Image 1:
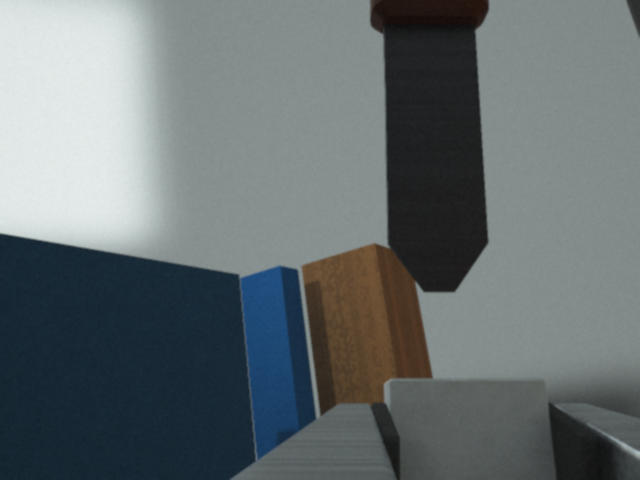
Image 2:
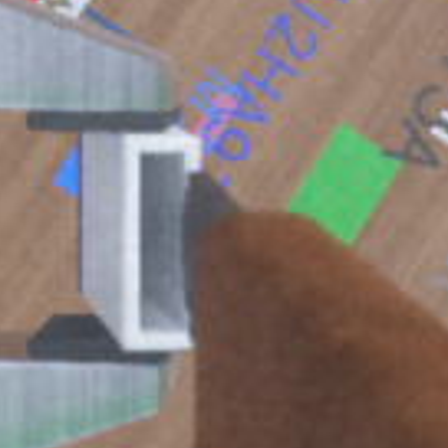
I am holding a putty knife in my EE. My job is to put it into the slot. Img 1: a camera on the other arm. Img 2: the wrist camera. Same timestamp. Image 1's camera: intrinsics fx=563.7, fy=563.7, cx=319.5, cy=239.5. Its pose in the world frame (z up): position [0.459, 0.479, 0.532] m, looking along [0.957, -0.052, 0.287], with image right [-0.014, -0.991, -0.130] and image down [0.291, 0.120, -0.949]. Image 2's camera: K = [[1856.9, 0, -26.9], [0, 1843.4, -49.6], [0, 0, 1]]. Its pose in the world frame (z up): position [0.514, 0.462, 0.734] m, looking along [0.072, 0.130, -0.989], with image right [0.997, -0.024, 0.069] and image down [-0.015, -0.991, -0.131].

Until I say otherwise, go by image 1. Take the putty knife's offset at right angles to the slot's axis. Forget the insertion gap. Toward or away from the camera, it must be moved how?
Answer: Away from the camera

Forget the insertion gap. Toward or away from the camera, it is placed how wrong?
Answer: Too much toward the camera

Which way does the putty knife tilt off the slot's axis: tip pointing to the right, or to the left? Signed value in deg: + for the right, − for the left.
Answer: -2

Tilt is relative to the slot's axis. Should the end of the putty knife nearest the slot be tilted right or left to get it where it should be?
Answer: right

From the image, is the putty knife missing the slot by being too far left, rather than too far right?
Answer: Yes

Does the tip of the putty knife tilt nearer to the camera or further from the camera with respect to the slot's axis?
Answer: further

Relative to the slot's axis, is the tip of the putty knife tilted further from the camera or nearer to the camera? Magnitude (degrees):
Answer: further, 5 degrees

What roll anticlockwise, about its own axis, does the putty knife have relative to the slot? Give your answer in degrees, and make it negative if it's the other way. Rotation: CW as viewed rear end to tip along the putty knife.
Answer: 0

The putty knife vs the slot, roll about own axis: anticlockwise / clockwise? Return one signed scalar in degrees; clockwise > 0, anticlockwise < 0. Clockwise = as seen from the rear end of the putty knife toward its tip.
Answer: 0
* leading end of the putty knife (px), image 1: (439, 292)
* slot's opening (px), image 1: (461, 380)
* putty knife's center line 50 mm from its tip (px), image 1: (428, 17)
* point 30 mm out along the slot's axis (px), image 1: (447, 199)
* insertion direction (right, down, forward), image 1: [0.00, 0.95, -0.31]
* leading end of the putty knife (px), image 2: (185, 240)
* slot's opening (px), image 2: (162, 243)
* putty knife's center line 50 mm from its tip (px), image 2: (265, 351)
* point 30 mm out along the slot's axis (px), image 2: (224, 294)
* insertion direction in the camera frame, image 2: [-0.09, 0.00, 1.00]
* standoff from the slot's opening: 1.38 cm
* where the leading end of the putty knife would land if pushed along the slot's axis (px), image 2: (159, 220)
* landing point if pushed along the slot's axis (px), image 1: (445, 380)
